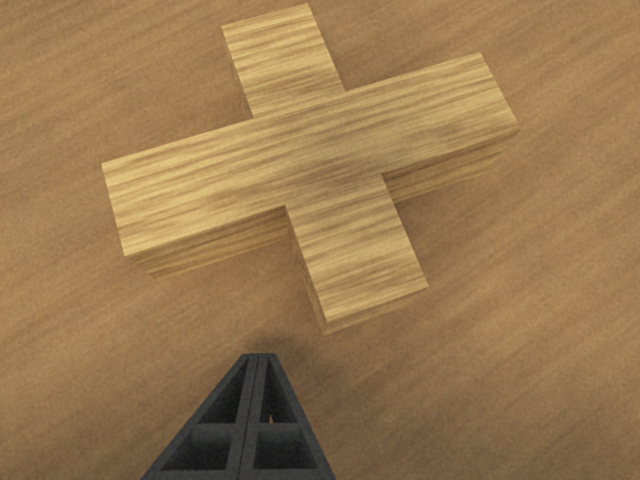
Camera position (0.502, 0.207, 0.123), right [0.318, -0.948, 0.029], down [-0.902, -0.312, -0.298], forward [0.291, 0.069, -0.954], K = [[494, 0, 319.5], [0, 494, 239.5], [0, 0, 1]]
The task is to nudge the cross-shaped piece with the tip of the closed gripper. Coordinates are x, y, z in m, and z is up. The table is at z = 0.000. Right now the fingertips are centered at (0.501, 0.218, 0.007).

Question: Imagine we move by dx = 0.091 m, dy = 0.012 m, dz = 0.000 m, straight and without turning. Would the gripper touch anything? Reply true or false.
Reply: true

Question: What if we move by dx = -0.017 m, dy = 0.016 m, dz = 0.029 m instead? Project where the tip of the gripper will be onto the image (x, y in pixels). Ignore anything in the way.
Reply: (113, 448)

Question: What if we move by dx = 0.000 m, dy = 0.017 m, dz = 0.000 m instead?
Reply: (192, 358)
